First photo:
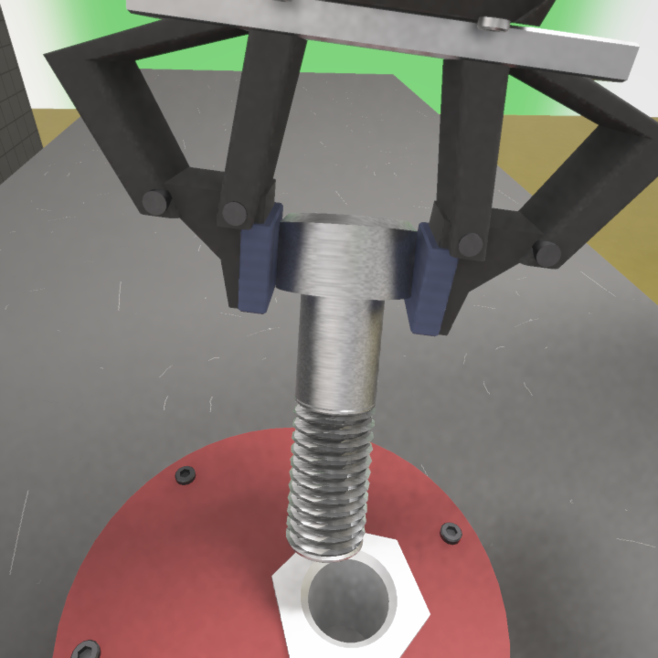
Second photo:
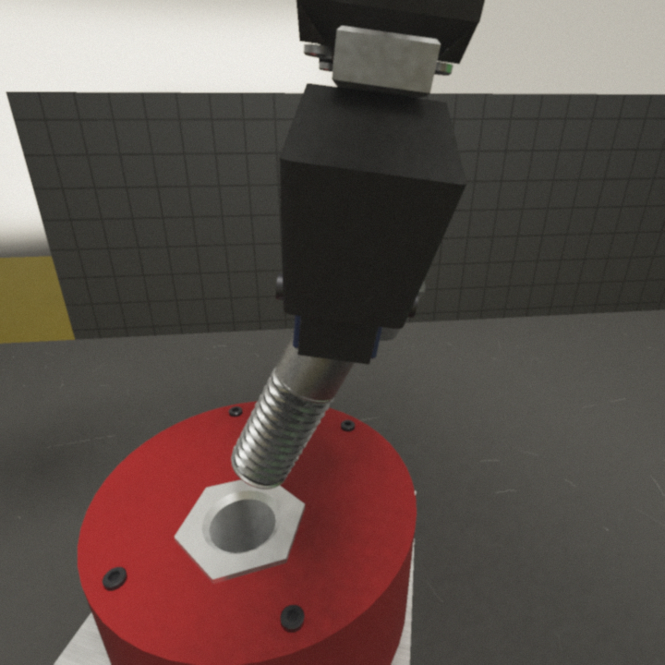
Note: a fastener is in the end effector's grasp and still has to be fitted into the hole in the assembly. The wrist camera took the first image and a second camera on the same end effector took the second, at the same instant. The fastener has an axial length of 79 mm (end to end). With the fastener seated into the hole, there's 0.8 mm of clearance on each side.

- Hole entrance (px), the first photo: (349, 594)
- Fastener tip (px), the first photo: (324, 540)
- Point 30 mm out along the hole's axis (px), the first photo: (357, 530)
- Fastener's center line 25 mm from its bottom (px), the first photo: (331, 446)
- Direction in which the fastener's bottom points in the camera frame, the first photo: [-0.07, 0.98, 0.17]
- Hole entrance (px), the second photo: (242, 519)
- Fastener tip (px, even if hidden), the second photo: (258, 465)
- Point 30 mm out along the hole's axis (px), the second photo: (233, 446)
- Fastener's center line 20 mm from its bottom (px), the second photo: (282, 421)
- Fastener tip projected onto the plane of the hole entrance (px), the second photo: (262, 503)
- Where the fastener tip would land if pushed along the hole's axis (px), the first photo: (322, 573)

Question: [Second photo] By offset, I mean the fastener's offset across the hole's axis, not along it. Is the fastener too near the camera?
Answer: No

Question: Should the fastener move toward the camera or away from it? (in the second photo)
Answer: toward

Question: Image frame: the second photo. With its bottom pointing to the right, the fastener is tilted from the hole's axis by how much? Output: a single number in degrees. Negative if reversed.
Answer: -25

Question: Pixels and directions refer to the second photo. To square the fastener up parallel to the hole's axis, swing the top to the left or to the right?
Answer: Left

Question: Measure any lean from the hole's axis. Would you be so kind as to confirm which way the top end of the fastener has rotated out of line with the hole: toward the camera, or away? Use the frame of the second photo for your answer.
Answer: Toward

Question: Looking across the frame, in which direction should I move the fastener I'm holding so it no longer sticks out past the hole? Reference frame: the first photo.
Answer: To the right.

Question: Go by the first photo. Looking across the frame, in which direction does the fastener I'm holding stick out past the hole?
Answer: To the left.

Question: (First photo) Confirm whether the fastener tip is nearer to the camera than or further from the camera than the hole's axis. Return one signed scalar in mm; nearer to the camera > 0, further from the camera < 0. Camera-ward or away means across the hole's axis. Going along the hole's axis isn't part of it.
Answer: -4.8

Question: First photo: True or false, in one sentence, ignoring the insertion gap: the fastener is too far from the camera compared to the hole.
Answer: True, it is too far from the camera.
